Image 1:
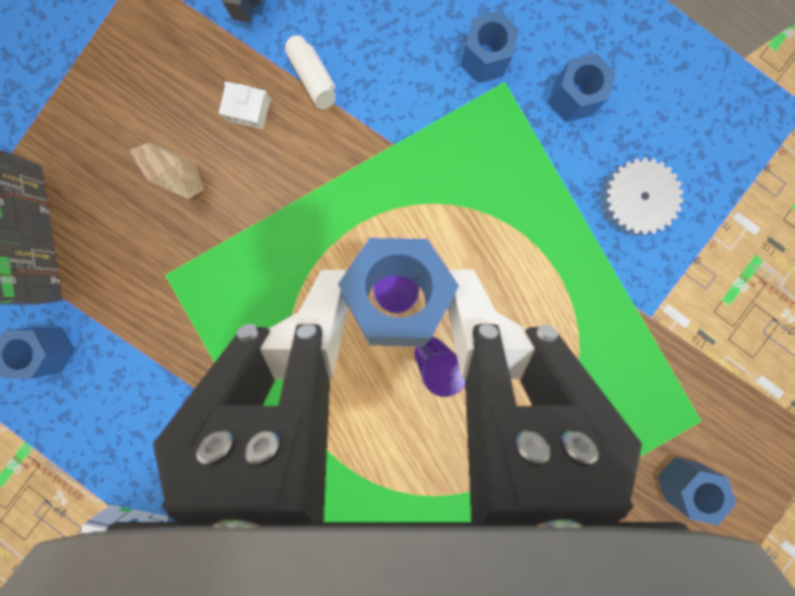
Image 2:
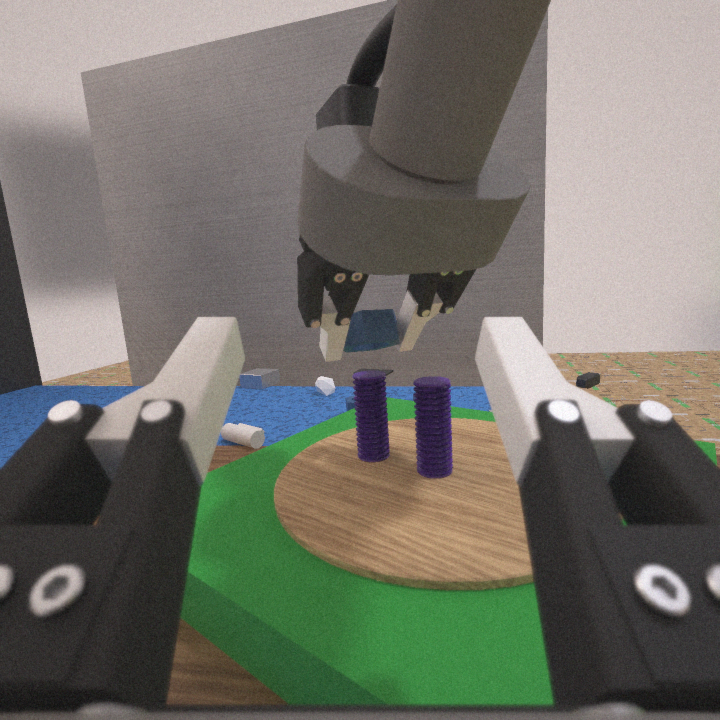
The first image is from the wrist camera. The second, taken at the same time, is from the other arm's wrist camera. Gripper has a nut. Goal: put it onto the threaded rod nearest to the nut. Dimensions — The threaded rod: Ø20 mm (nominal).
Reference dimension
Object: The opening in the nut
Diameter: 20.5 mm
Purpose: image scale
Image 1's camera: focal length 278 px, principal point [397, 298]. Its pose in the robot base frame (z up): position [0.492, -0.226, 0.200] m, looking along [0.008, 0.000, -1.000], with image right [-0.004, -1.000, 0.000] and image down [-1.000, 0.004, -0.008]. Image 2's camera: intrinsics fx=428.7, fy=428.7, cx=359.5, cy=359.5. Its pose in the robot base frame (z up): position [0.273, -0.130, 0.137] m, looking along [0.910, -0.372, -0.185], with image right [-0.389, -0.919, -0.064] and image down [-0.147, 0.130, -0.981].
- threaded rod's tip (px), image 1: [396, 290]
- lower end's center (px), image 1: [396, 301]
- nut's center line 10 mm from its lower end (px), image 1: [398, 292]
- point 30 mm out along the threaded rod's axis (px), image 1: [396, 287]
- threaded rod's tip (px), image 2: [368, 373]
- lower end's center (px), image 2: [370, 346]
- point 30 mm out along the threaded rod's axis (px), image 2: [365, 322]
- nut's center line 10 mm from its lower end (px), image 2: [368, 329]
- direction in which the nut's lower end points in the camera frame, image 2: [0.13, 0.98, -0.12]
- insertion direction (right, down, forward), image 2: [0.06, 0.98, 0.19]
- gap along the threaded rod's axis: 17 mm
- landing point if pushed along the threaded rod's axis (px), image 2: [372, 375]
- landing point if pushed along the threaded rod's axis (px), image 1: [396, 301]

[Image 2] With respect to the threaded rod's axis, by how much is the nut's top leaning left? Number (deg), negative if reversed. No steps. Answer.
4

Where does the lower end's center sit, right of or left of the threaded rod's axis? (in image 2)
right

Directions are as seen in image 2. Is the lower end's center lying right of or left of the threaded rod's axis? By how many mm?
2 mm right

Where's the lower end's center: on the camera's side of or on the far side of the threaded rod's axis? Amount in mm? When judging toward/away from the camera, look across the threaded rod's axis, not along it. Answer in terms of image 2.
4 mm to the camera's side

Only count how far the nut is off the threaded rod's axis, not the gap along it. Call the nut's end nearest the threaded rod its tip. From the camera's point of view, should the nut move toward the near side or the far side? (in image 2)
Toward the far side.

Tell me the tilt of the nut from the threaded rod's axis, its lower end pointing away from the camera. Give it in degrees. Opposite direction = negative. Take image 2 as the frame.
-18

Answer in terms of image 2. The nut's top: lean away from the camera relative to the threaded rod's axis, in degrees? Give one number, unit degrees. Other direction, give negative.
18

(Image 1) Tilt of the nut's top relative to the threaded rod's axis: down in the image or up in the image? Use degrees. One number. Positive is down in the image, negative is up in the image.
-18
